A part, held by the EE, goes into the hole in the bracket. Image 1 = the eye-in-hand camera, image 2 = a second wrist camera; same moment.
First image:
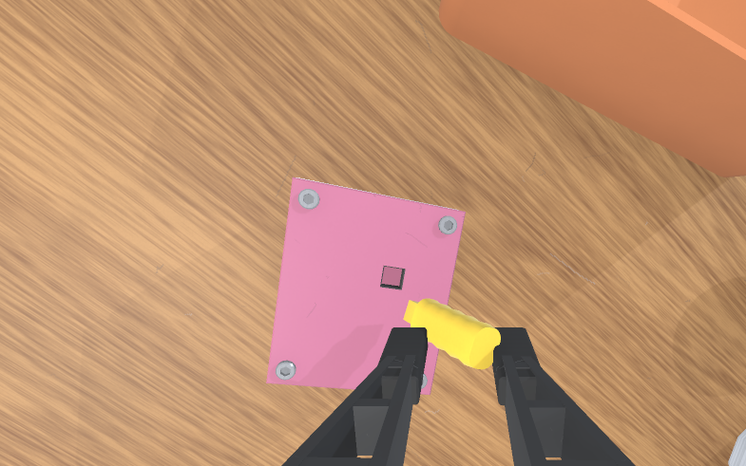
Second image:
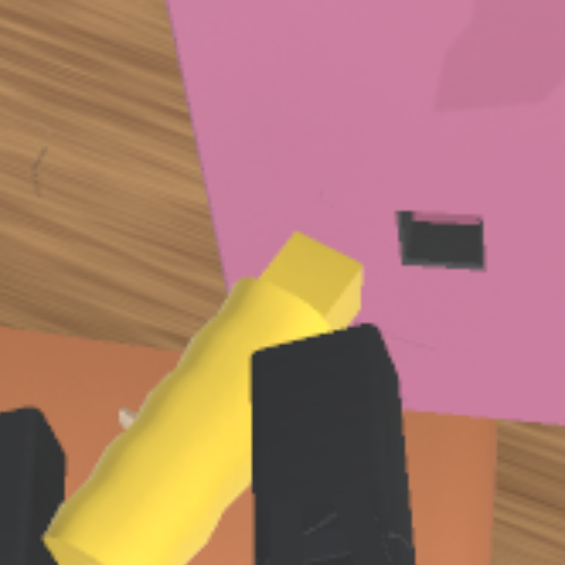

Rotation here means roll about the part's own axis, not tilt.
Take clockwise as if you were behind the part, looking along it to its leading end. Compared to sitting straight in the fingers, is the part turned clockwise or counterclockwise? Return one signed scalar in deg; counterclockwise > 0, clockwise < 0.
-22

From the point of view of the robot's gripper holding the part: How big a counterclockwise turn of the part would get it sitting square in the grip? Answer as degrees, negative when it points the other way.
22

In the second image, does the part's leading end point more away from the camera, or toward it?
away

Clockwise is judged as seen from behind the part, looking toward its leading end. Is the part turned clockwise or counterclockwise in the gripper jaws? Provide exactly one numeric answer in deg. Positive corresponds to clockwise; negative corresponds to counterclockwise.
22

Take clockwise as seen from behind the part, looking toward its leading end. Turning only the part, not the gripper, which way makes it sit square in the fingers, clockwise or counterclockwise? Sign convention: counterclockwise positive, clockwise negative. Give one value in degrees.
22
